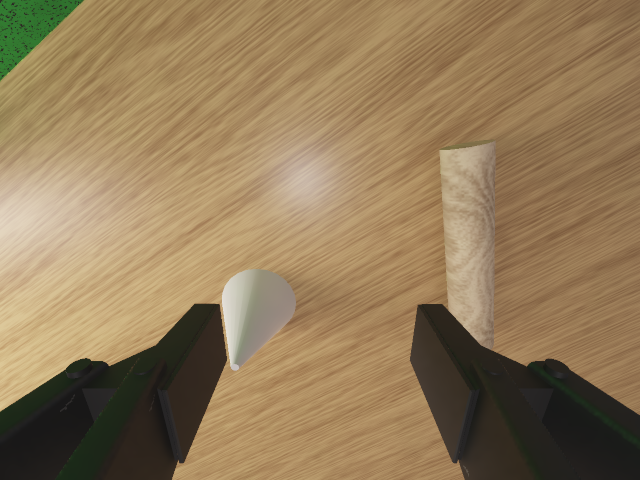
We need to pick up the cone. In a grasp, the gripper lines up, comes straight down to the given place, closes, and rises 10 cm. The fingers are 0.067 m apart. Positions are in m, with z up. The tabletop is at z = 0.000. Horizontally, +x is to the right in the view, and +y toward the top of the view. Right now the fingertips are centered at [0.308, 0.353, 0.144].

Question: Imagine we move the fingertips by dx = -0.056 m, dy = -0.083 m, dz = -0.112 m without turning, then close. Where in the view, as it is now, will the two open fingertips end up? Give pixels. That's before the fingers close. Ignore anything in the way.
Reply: [211, 328] and [291, 328]

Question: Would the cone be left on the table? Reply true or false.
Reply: false
